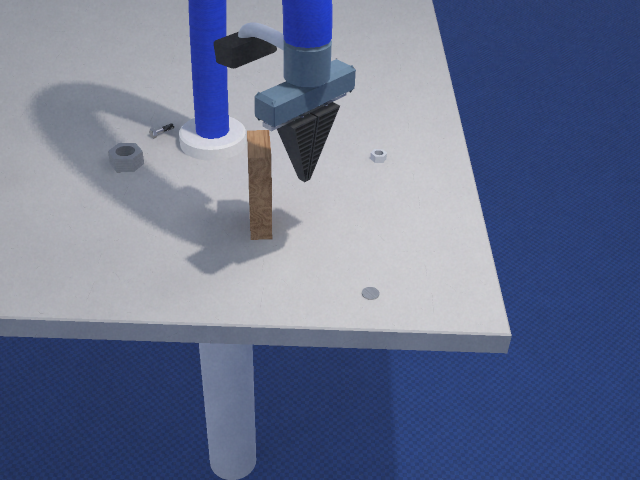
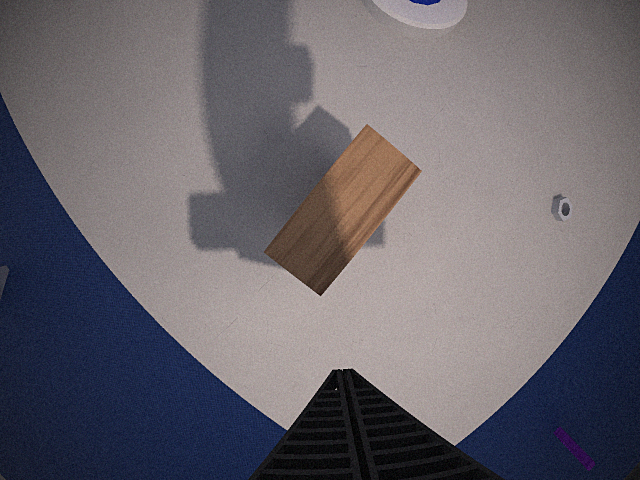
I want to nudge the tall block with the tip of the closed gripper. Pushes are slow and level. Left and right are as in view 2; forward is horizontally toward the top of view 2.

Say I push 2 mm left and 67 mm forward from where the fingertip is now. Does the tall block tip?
Yes.

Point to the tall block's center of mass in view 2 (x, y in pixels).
(333, 206)
